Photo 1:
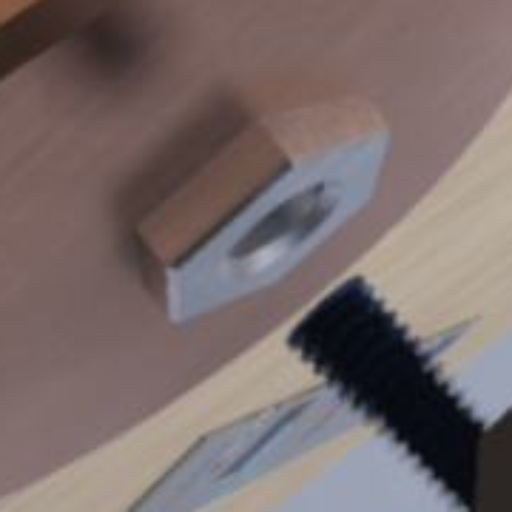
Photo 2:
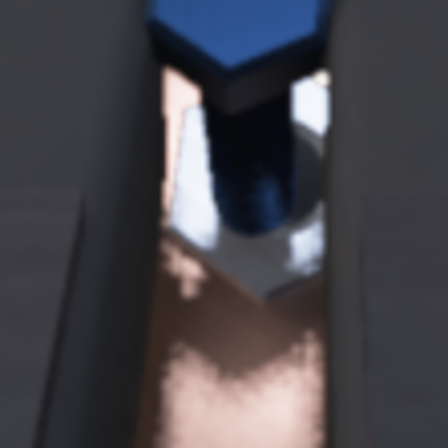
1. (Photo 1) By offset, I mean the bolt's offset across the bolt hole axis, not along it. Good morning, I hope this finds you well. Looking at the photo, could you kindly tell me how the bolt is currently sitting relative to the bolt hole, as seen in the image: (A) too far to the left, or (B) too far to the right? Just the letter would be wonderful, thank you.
A

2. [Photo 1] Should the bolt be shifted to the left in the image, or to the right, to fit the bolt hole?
It should be shifted to the right.

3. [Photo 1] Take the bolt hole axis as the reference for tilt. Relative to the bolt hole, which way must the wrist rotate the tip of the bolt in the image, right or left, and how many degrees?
Right, 4.1 degrees

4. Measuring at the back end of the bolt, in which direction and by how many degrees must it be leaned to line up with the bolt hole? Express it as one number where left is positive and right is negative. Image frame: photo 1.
+4.1°

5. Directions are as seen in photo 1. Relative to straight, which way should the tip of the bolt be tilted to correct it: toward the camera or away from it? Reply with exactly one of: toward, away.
away

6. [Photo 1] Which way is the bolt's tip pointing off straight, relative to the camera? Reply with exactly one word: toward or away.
toward

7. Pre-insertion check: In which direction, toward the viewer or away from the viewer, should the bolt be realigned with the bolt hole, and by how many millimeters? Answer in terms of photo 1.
Away from the viewer, 3.1 mm

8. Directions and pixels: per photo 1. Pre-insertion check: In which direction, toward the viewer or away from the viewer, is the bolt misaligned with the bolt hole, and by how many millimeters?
Toward the viewer, 3.1 mm
